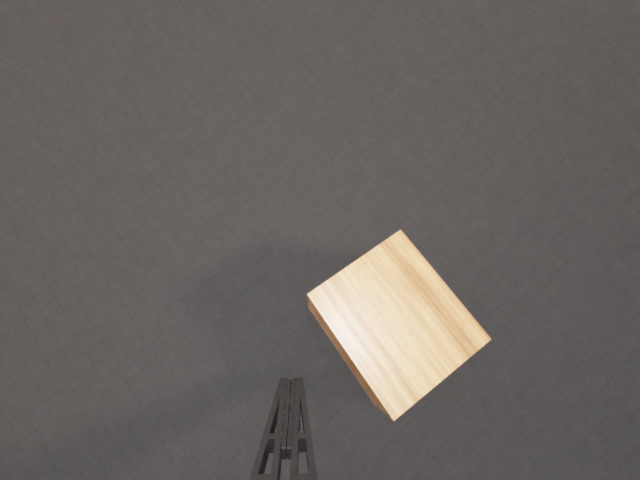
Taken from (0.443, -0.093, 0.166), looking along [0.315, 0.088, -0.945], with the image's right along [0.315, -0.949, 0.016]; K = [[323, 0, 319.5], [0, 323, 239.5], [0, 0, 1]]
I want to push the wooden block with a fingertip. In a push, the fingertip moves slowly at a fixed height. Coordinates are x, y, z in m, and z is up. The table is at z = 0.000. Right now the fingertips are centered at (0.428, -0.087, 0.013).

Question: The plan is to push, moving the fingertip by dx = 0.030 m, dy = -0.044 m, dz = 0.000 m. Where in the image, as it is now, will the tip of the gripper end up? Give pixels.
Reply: (406, 346)

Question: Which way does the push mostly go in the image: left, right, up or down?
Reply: right

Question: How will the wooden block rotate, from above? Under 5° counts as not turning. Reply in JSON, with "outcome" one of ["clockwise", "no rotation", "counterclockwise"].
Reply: {"outcome": "counterclockwise"}

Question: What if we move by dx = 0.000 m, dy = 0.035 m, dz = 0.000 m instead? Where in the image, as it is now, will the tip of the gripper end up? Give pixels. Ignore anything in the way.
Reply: (218, 356)

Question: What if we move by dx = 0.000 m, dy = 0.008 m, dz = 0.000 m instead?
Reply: (274, 376)

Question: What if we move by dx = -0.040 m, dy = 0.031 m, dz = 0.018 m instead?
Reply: (165, 475)

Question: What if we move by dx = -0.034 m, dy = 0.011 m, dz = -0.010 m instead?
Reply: (242, 453)

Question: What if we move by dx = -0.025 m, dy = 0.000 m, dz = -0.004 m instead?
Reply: (272, 443)

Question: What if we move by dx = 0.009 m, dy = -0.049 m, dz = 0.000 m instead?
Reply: (407, 400)
